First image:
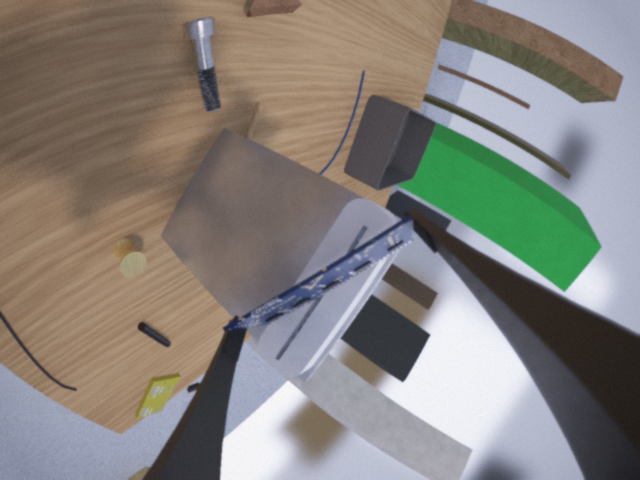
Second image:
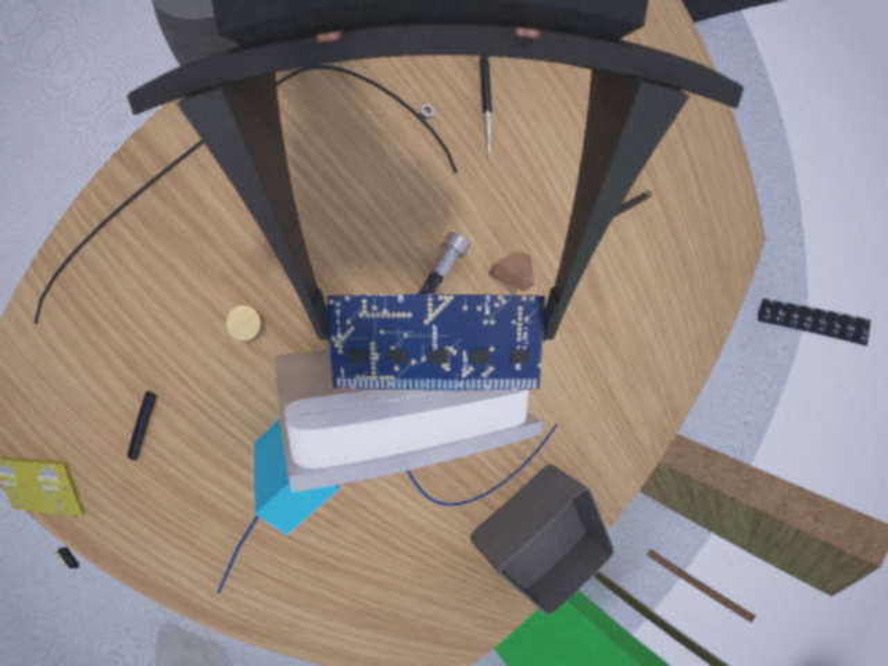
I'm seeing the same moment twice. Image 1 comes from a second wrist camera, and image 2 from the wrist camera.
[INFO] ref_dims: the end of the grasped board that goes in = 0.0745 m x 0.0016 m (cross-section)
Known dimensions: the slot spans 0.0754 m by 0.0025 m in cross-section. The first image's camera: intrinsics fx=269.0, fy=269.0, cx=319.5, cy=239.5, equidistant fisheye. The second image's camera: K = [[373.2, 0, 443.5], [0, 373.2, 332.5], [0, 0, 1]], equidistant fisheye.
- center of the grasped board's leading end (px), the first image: [336, 285]
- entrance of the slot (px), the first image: [319, 297]
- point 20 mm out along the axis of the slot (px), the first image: [301, 298]
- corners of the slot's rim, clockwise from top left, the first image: [362, 226], [367, 229], [279, 359], [275, 356]
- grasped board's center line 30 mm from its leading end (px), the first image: [310, 282]
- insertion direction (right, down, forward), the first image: [0.34, 0.18, 0.92]
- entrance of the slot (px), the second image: [405, 398]
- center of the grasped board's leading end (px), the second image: [435, 389]
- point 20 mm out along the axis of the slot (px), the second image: [404, 344]
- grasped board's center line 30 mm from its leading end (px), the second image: [435, 305]
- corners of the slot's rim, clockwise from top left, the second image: [302, 412], [491, 382], [494, 384], [302, 415]
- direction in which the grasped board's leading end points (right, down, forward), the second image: [0.00, 0.98, 0.20]
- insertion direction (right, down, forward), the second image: [-0.01, 0.98, 0.21]
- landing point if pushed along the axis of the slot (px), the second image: [435, 398]
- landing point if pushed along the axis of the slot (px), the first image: [338, 285]
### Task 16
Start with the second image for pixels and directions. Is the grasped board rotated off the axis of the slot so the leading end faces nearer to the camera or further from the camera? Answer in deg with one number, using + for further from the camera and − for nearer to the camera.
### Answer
0
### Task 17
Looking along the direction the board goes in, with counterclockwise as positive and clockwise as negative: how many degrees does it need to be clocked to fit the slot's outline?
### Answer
26°
